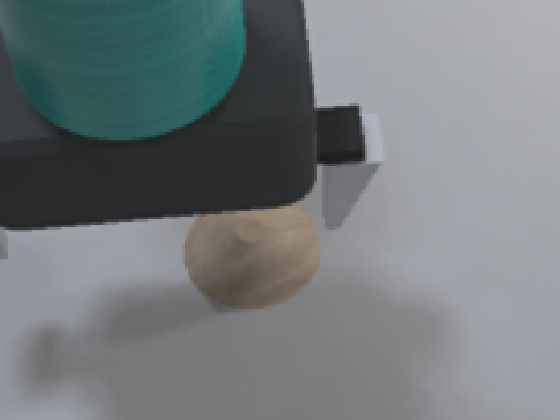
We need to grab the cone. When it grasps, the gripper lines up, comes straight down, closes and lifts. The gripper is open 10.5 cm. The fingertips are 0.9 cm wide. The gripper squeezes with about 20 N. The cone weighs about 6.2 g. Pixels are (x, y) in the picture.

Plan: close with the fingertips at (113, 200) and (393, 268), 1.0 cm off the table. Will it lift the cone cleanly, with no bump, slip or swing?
No
